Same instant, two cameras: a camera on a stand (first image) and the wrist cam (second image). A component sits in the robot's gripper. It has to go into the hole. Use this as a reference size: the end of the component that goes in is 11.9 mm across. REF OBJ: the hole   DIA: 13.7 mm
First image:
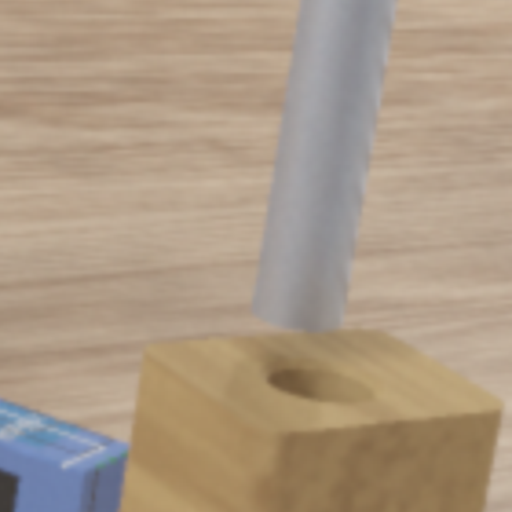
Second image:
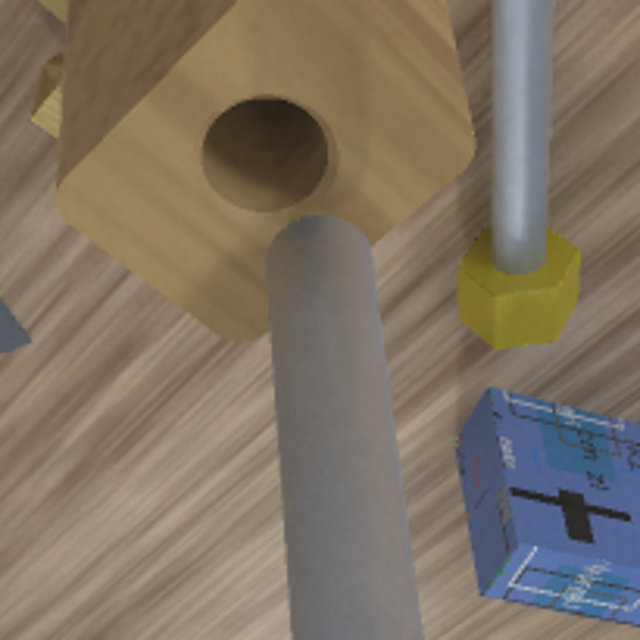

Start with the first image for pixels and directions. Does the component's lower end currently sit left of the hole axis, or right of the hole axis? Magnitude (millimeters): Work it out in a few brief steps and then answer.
Tip at (297,316), hole at (322,380)
Gap along the axis ≈ 4.6 mm
Pushed straight in, it lands at (291,349)
Its miss has a component of 35.1 px left
Scale that way ≈ 7.92 px/mm
Offset = 35.1 / 7.92 = 4.4 mm
Answer: 4.4 mm left
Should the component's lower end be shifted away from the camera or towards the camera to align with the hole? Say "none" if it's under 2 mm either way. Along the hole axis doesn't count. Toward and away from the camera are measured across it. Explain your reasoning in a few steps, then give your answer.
The first image: tip at (297,316), hole at (322,380)
The second image: tip at (318,261), hole at (265,162)
Let g be the gap along the axis, d the offset away from the first image's camera, and s the offset to the right in the first image
s ≈ -4.4 mm
In the first image it looks 7.6 mm out along the axis: 0.94 g + 0.33 d = 7.6
In the second image it looks 10.5 mm out along the axis: 0.56 g + 0.83 d + 0.05 s = 10.5
Solving: g = 4.7 mm, d = 9.8 mm
Answer: Towards
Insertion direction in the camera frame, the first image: [-0.18, 0.96, 0.23]
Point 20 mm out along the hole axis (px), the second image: (274,285)
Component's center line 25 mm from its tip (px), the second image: (335,421)
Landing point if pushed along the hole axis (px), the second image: (316,235)
